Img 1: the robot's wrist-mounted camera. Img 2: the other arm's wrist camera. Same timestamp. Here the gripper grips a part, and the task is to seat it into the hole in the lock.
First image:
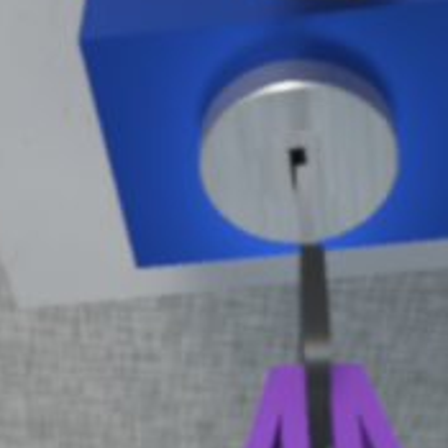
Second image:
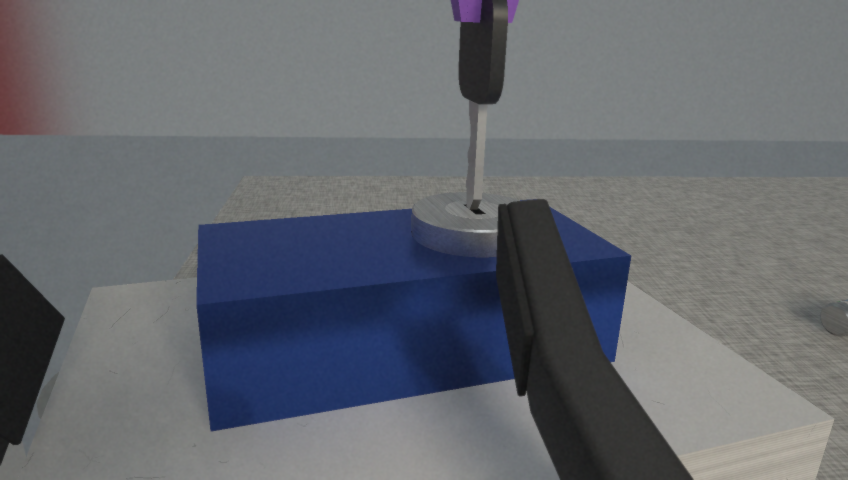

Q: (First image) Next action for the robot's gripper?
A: Turn the part 6° counterclockwise, as seen from its tail end. Then push it straight in.
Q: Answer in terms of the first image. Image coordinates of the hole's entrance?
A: (299, 169)
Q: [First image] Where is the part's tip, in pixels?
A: (302, 172)
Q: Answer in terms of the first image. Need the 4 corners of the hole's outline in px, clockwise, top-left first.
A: (288, 148), (305, 146), (310, 189), (293, 190)
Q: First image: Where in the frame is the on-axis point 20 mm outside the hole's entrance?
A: (305, 265)
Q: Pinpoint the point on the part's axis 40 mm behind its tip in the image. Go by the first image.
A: (315, 388)
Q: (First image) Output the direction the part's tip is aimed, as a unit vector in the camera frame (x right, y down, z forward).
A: [-0.02, -0.71, 0.70]
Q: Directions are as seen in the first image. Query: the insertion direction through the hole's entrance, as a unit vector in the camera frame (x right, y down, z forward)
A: [-0.02, -0.70, 0.71]
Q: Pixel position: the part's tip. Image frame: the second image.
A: (472, 208)
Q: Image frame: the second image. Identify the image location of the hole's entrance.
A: (474, 209)
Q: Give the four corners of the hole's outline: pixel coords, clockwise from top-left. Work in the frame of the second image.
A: (463, 204), (472, 203), (486, 214), (476, 214)
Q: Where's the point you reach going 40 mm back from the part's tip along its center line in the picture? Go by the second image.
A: (482, 17)
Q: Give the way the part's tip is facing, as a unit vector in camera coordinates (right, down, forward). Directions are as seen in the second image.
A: [-0.02, 0.94, 0.33]
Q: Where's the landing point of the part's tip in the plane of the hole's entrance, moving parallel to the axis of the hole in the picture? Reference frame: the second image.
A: (472, 208)
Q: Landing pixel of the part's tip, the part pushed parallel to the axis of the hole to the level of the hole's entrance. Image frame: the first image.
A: (302, 171)
